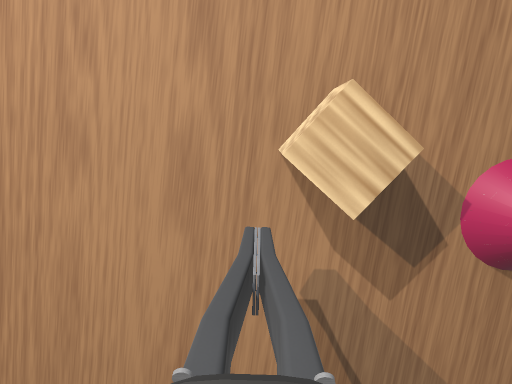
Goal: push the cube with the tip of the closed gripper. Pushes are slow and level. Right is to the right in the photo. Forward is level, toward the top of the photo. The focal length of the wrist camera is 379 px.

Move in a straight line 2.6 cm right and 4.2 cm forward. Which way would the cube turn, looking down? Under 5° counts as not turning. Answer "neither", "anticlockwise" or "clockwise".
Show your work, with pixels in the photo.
The push goes from [257, 246] to [318, 154].
In the photo, it goes mostly up.
The center of mass is at [342, 148]. Projected to the push's height, it's at [349, 150].
The push's line passes left of the center of mass.
Pushing up, left of the center of mass, turns it clockwise.
Answer: clockwise
